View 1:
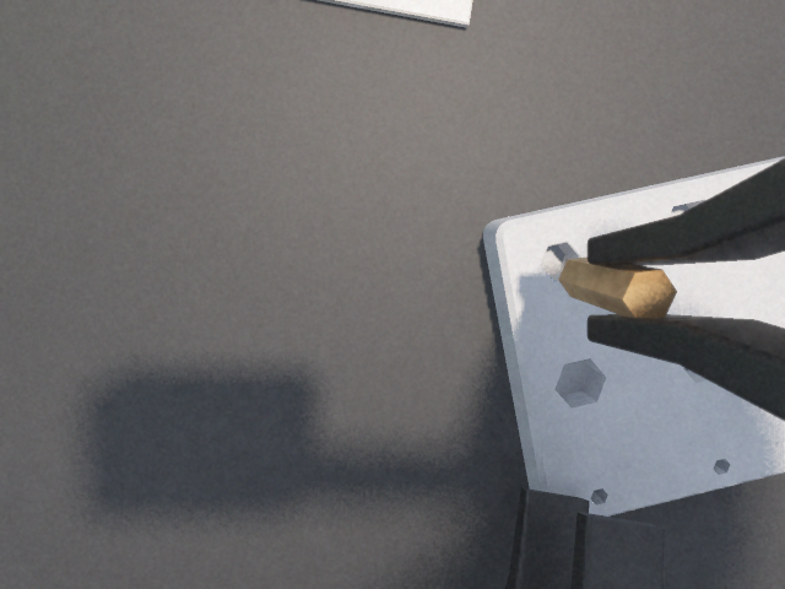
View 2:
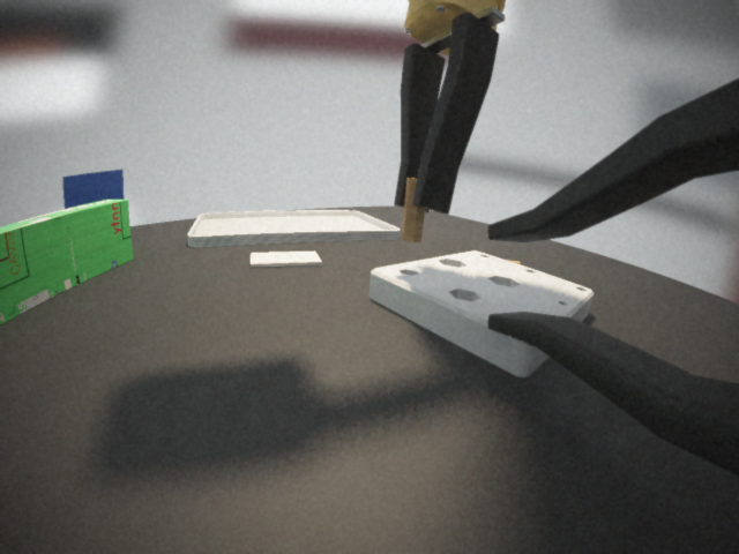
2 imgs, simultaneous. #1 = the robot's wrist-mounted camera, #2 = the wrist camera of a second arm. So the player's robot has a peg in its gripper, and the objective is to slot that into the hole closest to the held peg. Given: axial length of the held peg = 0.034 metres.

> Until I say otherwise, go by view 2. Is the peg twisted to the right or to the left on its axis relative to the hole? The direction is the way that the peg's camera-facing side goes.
Left
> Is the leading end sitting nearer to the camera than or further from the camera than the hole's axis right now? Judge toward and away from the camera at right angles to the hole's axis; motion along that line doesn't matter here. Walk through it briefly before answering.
View 2: leading end at [411, 240], hole at [408, 271]
View 1: leading end at [579, 276], hole at [560, 261]
Let g be the gap along the axis, d the offset away from view 2's camera, and s the offset to the right in view 2
s ≈ -0.8 mm
In view 2 it looks 17.9 mm out along the axis: 0.95 g + 0.3 d = 17.9
In view 1 it looks 3.1 mm across the axis (down is positive): -0.92 d + 0.4 s = 3.1
Solving: g = 20.0 mm, d = -3.7 mm
Final answer: Nearer
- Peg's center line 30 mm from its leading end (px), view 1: [639, 292]
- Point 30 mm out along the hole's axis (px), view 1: [607, 271]
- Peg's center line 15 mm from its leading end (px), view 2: [413, 213]
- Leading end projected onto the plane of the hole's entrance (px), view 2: [407, 273]
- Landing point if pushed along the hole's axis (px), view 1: [551, 269]
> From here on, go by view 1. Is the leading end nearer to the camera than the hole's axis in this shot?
Yes
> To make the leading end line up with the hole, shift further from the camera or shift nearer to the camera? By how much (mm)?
Further, 2.2 mm
